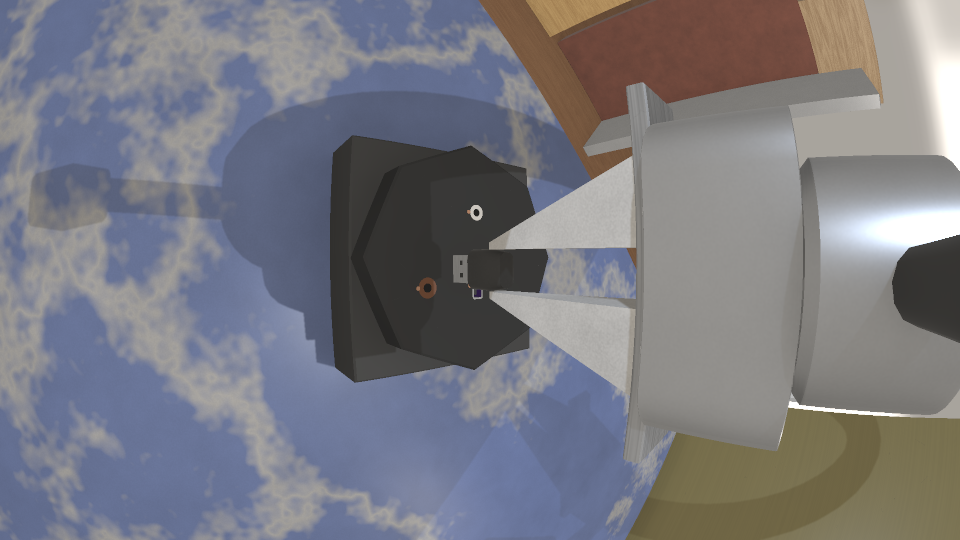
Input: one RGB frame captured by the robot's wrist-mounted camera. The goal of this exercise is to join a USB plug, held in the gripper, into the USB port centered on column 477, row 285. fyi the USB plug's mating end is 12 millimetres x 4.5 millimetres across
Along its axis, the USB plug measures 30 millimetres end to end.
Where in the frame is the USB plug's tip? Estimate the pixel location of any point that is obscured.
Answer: (456, 268)

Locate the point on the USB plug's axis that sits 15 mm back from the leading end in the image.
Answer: (480, 269)

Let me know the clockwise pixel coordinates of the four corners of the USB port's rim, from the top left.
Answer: (473, 273), (481, 273), (481, 297), (474, 297)

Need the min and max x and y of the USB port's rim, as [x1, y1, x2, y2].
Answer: [473, 273, 481, 297]

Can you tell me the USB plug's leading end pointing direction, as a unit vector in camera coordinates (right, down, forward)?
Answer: [-0.71, -0.02, 0.70]

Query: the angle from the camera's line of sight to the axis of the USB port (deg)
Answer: 38.7

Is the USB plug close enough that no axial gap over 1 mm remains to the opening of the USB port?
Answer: No

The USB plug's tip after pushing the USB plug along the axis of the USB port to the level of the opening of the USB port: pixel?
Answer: (442, 268)

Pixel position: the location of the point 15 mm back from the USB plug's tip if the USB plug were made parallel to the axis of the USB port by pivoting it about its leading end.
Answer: (477, 268)

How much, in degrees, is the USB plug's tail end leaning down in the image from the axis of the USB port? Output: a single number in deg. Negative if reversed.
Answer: 1.3

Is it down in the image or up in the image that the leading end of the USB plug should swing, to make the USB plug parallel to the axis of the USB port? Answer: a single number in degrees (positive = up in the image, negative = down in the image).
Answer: -1.3

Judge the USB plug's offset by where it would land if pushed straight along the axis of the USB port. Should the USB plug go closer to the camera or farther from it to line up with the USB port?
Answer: Farther

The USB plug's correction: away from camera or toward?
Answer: Away from the camera.

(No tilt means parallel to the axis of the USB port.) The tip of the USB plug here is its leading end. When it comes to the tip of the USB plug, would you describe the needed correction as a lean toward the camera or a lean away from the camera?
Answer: Away

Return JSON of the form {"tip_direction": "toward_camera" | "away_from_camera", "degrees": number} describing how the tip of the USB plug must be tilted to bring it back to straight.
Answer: {"tip_direction": "away_from_camera", "degrees": 5.4}

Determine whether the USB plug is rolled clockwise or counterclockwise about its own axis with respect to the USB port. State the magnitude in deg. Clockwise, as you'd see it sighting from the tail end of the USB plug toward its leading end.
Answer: 1.2° counterclockwise

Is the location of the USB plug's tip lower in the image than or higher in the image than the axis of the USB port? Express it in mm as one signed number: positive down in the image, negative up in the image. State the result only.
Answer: -7.6
